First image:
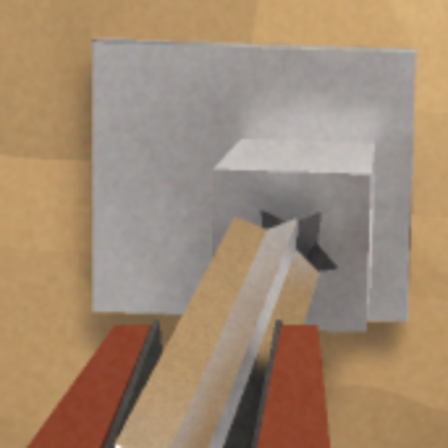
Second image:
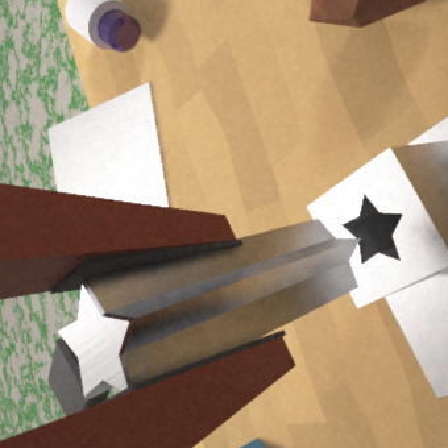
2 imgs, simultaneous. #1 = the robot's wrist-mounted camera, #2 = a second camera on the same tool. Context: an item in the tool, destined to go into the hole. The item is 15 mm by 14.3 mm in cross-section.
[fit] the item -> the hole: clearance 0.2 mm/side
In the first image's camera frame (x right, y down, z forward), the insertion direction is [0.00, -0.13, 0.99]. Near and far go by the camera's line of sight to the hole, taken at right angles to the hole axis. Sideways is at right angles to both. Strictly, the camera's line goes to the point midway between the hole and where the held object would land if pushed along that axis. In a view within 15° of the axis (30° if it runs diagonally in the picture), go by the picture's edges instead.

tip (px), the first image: [268, 256]
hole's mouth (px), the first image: [290, 251]
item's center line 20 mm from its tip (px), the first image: [241, 321]
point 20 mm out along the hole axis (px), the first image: [276, 286]
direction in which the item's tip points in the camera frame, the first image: [0.07, -0.31, 0.95]
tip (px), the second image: [329, 257]
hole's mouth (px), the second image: [373, 231]
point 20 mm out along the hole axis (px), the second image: [309, 249]
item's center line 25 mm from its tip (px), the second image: [255, 285]
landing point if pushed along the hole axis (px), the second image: [369, 245]
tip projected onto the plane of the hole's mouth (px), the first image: [278, 235]
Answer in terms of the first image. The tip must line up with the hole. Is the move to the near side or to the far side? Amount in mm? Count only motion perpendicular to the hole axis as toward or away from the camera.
1.6 mm to the far side
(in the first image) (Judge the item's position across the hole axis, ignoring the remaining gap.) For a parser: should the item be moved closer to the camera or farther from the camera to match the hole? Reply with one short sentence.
It should be moved farther from the camera.
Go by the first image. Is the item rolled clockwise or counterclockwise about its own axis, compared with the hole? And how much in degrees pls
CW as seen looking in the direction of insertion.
1.9 deg counterclockwise
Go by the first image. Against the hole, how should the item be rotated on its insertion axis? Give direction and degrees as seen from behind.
Clockwise 1.9°
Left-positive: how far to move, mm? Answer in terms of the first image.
-2.8 mm
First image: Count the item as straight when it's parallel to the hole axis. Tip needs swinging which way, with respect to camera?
Away from the camera.
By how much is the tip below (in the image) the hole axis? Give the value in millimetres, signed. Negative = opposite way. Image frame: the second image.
2.5
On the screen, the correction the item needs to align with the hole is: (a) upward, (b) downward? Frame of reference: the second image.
(a) upward
